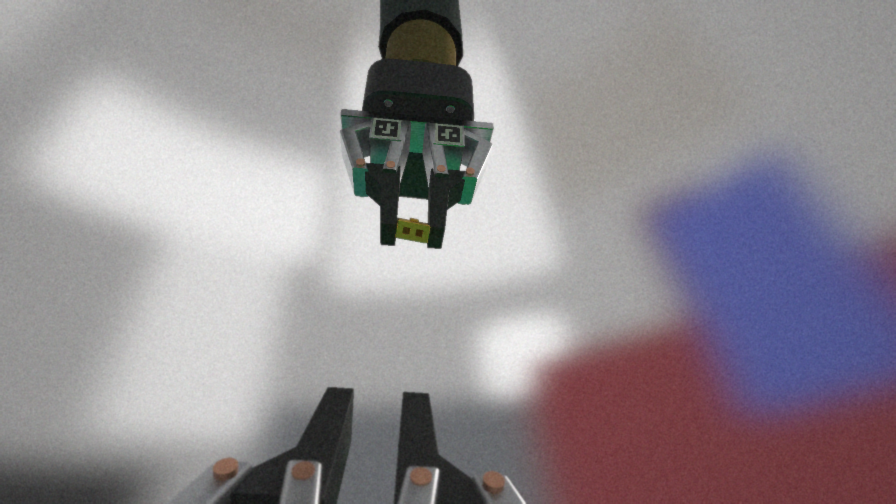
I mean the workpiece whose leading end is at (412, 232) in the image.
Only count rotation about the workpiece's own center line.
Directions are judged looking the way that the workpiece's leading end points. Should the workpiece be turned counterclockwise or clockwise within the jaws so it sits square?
Clockwise
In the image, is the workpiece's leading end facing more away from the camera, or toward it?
Toward
